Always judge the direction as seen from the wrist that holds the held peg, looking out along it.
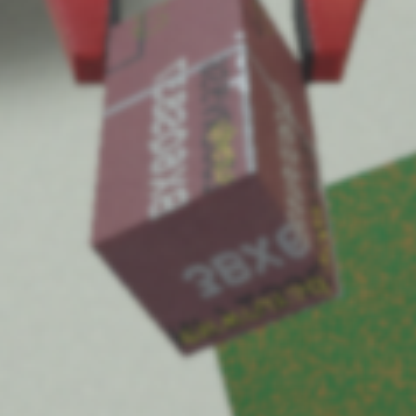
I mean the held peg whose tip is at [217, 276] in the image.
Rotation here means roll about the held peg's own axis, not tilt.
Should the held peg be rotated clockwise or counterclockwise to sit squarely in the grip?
Counterclockwise
